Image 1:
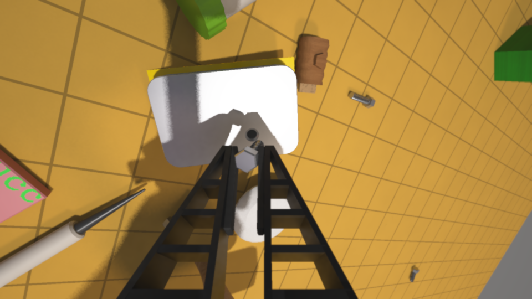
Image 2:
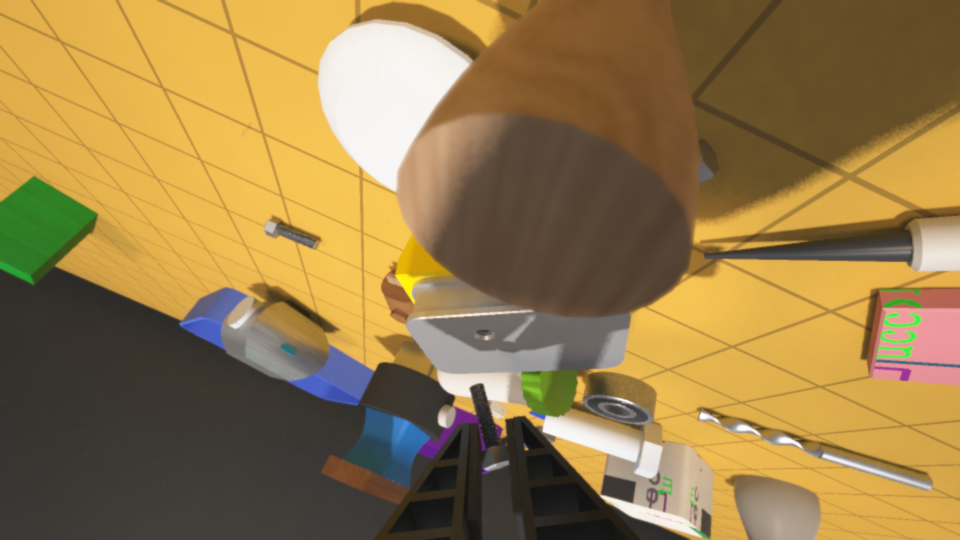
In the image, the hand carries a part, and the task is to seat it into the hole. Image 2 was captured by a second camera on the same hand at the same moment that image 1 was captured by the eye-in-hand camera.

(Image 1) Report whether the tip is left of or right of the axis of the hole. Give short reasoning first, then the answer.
Tip at (258, 145), hole at (252, 134)
Gap along the axis ≈ 17.0 mm
Pushed straight in, it lands at (255, 133)
Its miss has a component of 3.7 px right
Scale that way ≈ 1.91 px/mm
Offset = 3.7 / 1.91 = 1.9 mm
Answer: Right
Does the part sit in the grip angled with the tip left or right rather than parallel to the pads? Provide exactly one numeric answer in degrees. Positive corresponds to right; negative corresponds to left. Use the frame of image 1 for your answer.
10
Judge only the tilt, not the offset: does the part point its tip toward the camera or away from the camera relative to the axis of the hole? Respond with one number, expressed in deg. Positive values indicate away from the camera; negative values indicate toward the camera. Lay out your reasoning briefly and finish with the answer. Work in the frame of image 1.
Tip at (258, 145)
20 mm back along its center line: (247, 158)
If it were straight, that would be at (264, 163)
The difference has a component of 8.0 px toward the camera
At about 2.44 px/mm, that's 8.0 / 2.44 = 3.3 mm
Its tail end leans asin(3.3 / 20) = 9° that way, so its tip points away from the camera
Answer: 9
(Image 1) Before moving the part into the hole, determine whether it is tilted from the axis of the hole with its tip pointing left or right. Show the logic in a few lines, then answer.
Tip at (258, 145)
20 mm back along its center line: (247, 158)
If it were straight, that would be at (264, 163)
The difference has a component of 14.8 px left
At about 2.69 px/mm, that's 14.8 / 2.69 = 5.5 mm
Its tail end leans asin(5.5 / 20) = 16° that way, so its tip points right
Answer: Right
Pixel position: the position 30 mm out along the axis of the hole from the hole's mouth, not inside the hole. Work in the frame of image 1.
(257, 157)
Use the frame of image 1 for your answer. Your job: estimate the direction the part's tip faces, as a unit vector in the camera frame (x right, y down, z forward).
[0.18, -0.27, 0.95]
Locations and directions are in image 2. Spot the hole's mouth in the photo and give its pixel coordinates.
(484, 334)
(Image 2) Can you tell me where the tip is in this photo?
(476, 385)
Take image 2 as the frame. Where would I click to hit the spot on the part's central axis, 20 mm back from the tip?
(495, 453)
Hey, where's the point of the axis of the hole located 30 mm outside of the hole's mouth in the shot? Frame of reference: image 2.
(480, 429)
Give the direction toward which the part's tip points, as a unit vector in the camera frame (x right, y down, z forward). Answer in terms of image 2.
[-0.27, -0.81, 0.51]
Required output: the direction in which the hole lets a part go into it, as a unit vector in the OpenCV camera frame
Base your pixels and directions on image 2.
[0.05, -0.81, 0.58]
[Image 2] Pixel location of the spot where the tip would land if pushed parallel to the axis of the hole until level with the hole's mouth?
(478, 335)
